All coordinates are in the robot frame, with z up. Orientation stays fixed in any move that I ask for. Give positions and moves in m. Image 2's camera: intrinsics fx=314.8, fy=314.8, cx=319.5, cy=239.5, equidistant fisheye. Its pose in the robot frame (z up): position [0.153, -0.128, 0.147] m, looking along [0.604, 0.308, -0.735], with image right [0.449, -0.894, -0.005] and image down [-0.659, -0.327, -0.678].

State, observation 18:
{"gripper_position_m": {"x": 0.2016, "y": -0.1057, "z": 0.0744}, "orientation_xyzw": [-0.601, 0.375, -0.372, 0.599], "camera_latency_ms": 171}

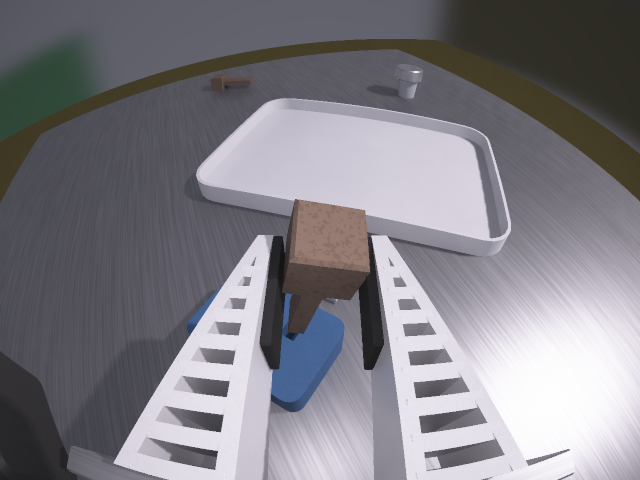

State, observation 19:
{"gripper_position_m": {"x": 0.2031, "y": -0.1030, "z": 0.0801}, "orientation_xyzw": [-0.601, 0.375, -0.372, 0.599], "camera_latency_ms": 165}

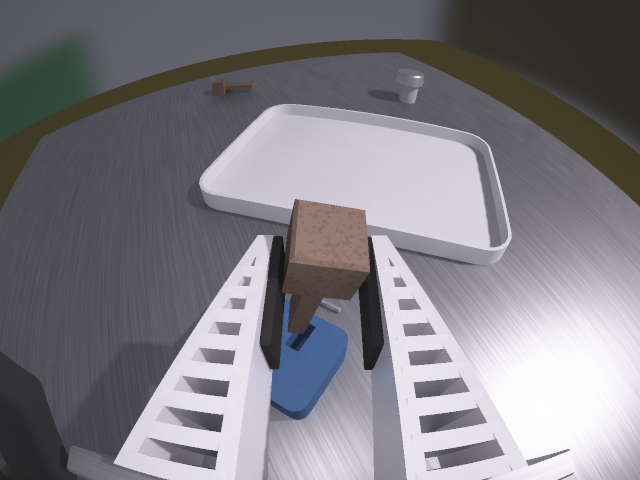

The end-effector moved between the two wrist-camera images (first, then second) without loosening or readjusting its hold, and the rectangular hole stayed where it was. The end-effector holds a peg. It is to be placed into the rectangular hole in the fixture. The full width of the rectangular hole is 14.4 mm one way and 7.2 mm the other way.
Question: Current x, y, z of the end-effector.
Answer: {"x": 0.2031, "y": -0.1030, "z": 0.0801}
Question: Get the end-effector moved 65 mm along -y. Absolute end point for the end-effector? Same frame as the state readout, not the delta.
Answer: {"x": 0.2031, "y": -0.1680, "z": 0.0801}
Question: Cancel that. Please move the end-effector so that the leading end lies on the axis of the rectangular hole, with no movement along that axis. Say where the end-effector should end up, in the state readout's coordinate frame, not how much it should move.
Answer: {"x": 0.2039, "y": -0.1031, "z": 0.0801}
